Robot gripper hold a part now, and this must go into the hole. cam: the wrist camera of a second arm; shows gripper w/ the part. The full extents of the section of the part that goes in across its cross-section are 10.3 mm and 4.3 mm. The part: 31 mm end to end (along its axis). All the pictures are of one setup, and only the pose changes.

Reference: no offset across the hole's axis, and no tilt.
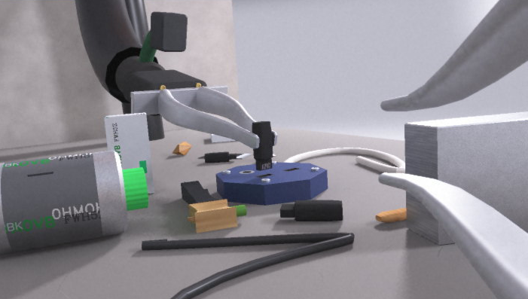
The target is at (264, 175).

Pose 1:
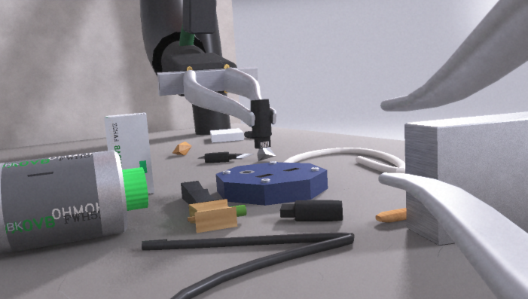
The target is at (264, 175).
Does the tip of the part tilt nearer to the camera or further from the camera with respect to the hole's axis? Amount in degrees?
0°
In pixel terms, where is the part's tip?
(262, 147)

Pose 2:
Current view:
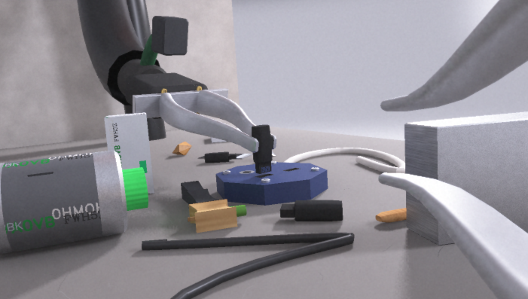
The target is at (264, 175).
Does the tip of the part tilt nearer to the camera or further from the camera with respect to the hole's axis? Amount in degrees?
further, 1°
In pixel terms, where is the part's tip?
(263, 172)

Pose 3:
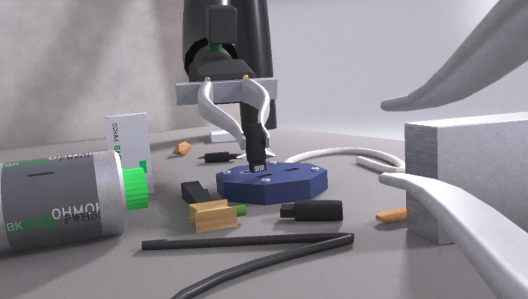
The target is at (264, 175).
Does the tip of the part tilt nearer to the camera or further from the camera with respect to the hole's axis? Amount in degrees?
nearer, 4°
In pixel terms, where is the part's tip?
(258, 171)

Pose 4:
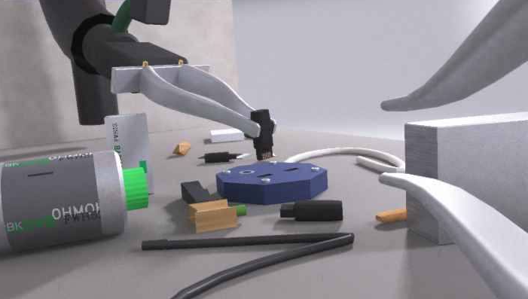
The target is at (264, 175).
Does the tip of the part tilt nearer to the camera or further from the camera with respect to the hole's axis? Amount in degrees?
further, 4°
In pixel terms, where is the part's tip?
(265, 158)

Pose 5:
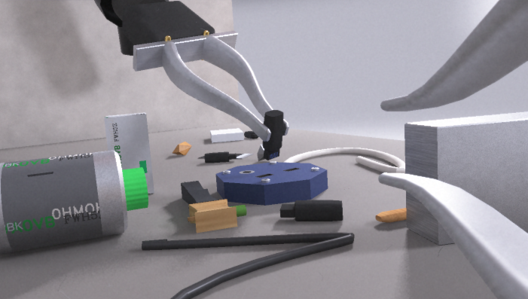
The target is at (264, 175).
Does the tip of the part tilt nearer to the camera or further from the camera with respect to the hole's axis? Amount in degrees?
further, 19°
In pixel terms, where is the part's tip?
(271, 157)

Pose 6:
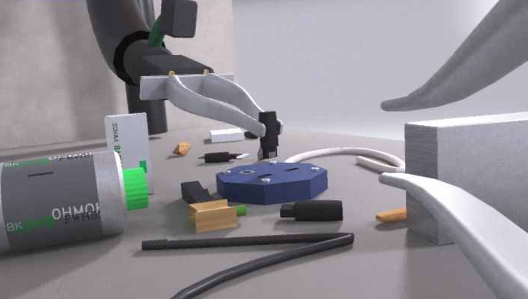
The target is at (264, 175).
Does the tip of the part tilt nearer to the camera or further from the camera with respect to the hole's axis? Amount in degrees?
0°
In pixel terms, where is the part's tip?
(270, 157)

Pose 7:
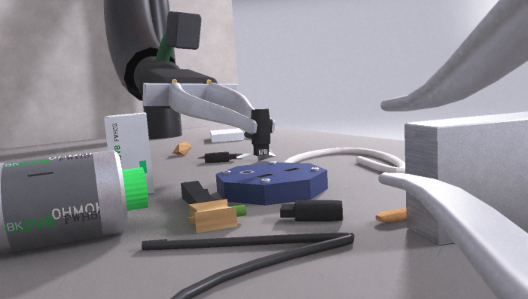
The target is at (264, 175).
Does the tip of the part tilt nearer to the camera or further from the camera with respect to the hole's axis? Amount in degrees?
nearer, 4°
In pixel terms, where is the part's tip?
(261, 155)
